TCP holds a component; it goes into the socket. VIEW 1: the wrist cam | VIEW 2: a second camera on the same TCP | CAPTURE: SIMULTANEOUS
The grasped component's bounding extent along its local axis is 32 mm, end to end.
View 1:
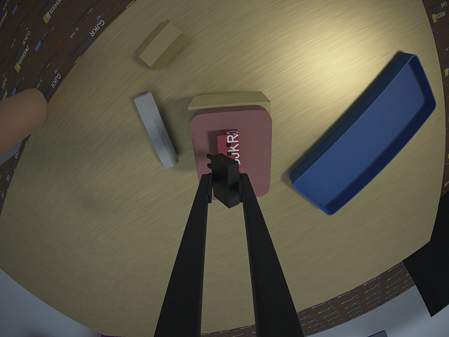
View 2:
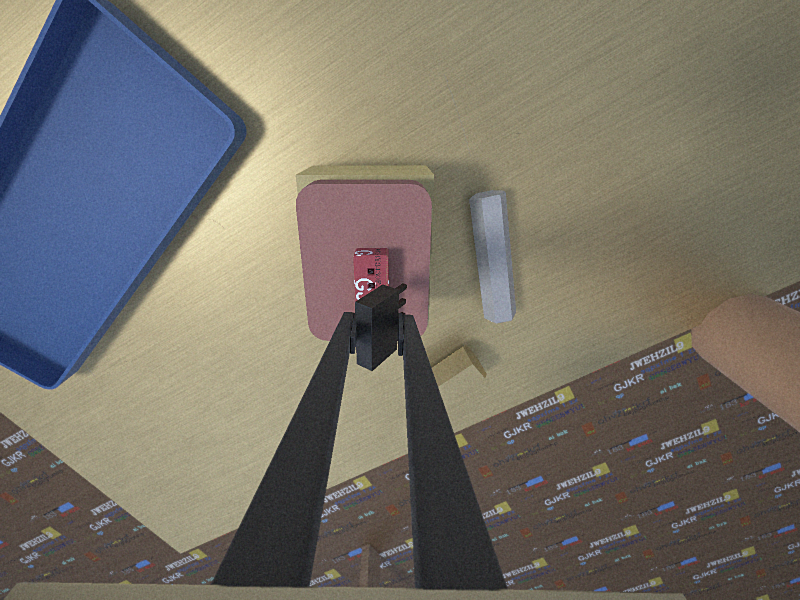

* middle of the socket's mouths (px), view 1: [229, 158]
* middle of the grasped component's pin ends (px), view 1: [208, 169]
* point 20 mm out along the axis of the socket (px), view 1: [230, 170]
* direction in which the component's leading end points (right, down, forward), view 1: [-0.57, -0.34, 0.75]
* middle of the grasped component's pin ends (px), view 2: [403, 307]
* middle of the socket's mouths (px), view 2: [371, 293]
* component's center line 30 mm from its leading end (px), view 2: [366, 335]
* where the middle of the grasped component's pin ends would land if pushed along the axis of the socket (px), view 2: [402, 293]
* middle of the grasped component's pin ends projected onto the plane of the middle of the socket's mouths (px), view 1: [210, 159]

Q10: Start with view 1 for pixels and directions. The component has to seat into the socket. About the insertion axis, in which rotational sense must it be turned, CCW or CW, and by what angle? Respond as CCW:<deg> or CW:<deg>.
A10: CCW:3

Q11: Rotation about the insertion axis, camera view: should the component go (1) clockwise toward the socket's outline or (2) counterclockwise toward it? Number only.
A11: 2

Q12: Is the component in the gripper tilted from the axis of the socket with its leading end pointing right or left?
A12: left

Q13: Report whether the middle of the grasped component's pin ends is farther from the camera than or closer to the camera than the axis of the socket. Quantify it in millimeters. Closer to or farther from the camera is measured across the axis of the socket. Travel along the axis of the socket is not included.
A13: farther, 1 mm

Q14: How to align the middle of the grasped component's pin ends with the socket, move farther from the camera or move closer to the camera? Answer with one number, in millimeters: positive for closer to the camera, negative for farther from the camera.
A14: 1

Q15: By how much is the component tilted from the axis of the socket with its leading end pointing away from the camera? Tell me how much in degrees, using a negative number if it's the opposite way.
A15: 8

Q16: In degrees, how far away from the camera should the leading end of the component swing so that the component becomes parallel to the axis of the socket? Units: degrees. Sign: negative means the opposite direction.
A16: -8

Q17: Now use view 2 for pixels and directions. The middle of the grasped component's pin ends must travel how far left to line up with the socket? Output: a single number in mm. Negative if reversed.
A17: 16

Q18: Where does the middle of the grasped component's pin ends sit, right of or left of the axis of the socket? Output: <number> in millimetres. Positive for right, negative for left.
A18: 16
